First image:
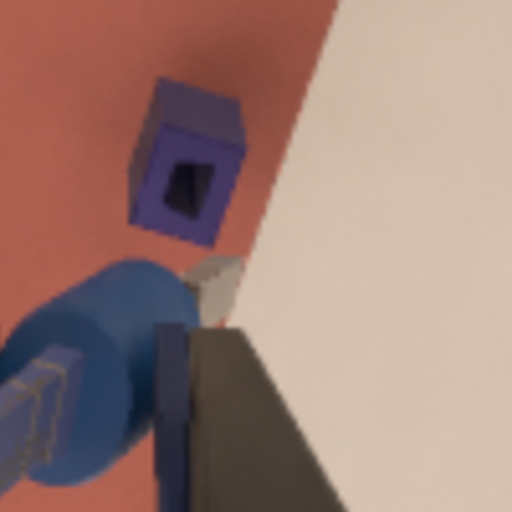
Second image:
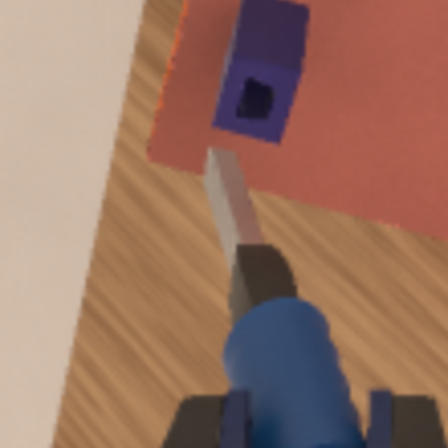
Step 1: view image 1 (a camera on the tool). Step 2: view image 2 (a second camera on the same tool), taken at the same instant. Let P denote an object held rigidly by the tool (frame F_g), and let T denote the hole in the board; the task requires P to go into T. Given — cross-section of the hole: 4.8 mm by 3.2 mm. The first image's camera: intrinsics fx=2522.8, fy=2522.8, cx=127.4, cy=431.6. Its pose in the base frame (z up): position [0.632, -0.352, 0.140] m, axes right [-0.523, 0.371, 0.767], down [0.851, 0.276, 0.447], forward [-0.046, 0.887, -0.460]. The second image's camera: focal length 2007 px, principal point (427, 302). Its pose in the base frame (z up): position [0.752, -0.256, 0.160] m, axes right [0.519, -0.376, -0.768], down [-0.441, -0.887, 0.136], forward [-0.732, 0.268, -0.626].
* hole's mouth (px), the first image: (187, 188)
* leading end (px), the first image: (221, 280)
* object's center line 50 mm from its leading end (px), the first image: (19, 427)
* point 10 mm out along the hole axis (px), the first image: (191, 225)
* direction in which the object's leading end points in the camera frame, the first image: [0.26, -0.22, 0.94]
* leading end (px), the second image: (220, 165)
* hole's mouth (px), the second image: (256, 101)
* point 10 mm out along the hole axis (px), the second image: (248, 150)
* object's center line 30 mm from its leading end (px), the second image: (287, 382)
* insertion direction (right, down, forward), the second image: [0.00, -0.56, 0.83]
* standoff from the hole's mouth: 17 mm
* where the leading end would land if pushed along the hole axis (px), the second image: (234, 82)
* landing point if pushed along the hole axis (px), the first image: (213, 214)
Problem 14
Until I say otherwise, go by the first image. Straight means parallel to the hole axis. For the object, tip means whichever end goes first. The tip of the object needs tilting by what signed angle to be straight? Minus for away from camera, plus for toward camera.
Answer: +11°
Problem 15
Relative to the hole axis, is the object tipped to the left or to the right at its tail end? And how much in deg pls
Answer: left, 14°
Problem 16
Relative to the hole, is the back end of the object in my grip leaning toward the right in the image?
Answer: No
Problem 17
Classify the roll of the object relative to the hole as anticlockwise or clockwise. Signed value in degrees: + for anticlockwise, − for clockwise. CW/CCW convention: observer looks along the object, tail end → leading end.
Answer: 7
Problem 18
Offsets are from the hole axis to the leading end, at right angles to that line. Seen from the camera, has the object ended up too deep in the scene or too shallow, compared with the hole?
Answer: Too deep
